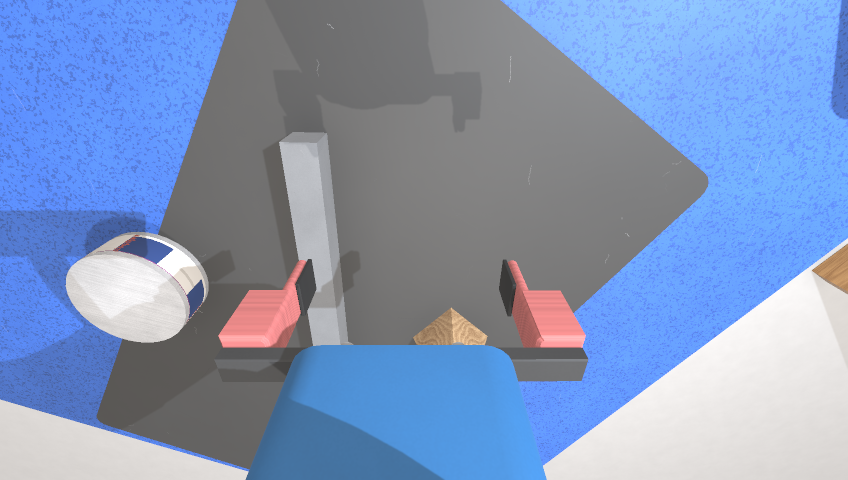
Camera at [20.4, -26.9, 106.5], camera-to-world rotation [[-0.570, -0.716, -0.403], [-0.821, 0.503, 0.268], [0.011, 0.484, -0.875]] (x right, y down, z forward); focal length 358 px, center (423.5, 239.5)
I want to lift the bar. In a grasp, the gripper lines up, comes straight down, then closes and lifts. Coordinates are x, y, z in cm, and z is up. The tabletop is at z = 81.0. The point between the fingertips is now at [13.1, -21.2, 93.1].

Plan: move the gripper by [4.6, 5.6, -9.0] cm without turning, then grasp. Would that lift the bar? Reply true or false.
false

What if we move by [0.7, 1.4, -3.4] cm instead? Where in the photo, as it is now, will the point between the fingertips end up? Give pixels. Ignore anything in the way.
[381, 242]

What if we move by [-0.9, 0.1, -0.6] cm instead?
[418, 280]
